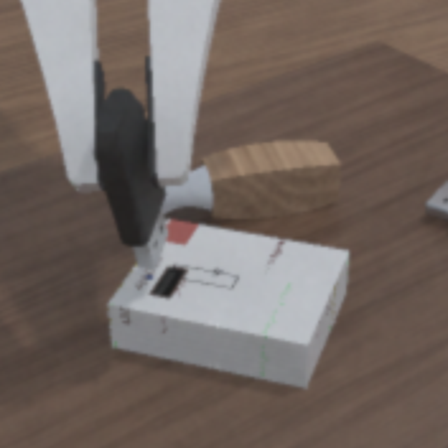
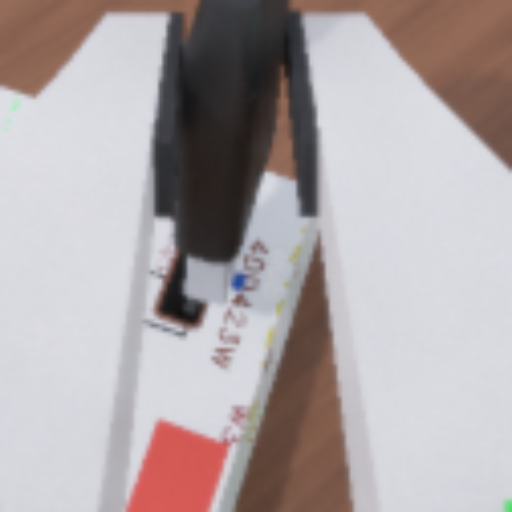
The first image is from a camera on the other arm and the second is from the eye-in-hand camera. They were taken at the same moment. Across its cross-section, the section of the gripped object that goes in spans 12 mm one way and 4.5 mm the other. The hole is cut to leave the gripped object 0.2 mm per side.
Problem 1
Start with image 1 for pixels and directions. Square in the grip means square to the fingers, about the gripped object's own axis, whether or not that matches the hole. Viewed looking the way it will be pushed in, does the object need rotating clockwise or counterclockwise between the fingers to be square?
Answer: counterclockwise
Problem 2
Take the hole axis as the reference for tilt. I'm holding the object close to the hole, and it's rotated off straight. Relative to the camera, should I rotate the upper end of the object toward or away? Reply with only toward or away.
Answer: away
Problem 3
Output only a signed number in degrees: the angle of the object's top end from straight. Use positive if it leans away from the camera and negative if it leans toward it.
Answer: -14
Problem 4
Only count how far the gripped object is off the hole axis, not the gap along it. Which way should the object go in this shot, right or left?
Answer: It should go right.
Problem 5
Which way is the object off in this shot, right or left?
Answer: It's off to the left.
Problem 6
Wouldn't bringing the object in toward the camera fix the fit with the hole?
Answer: Yes
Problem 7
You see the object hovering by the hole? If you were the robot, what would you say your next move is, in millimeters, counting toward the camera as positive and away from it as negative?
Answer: +2 mm
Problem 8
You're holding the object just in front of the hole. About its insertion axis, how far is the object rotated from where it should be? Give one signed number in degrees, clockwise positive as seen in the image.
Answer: -4°
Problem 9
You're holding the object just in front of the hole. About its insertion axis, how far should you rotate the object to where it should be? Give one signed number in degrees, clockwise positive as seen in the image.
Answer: +4°
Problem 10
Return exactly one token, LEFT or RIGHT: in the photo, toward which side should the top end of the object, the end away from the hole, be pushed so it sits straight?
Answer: RIGHT
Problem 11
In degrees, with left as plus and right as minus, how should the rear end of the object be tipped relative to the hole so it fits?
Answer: -8°
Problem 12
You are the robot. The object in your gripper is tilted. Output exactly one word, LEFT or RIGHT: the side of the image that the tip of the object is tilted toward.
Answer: RIGHT
